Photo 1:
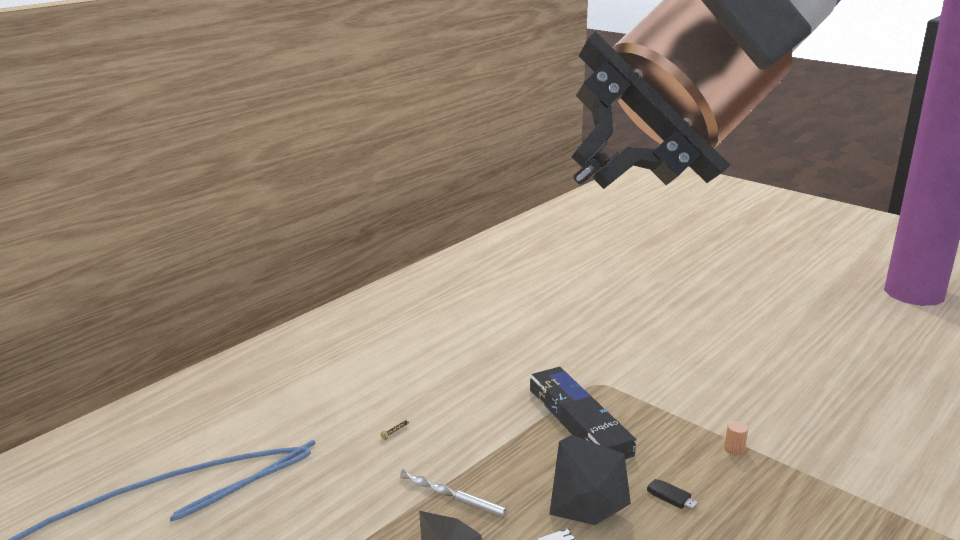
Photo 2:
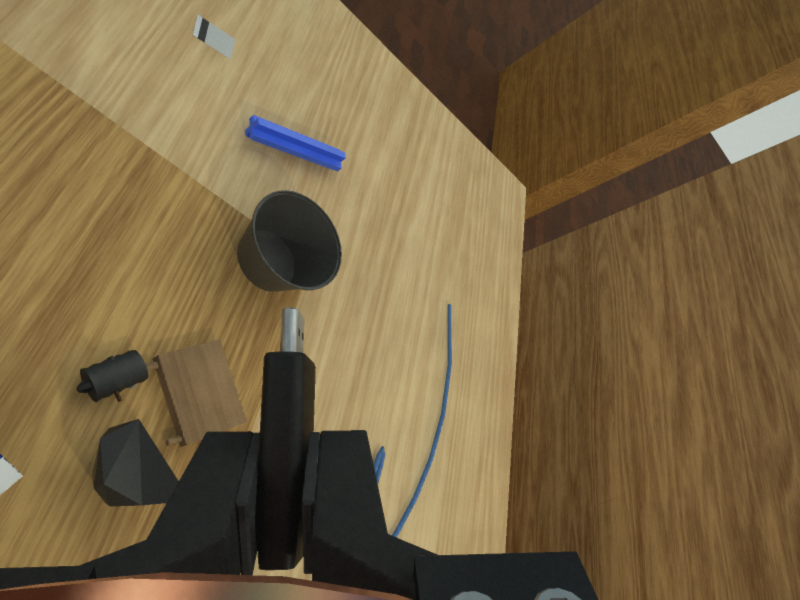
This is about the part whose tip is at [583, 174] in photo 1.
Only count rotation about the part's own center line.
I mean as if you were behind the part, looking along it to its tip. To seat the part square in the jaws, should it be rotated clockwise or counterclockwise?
Clockwise
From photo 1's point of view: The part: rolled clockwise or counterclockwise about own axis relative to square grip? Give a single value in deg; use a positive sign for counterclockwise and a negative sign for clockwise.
-4
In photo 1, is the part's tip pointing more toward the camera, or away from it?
Toward
